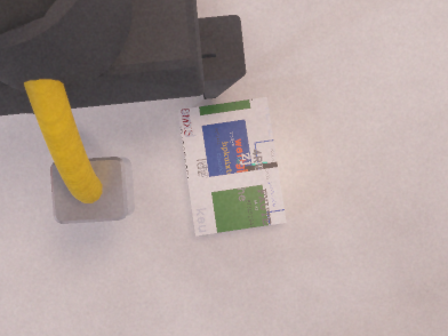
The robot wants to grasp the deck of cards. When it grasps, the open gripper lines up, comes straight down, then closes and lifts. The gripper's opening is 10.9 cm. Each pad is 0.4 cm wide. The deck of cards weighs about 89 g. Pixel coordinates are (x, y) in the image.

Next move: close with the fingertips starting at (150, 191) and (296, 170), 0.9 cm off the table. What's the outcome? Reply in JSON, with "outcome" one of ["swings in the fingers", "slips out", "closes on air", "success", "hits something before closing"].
{"outcome": "success"}
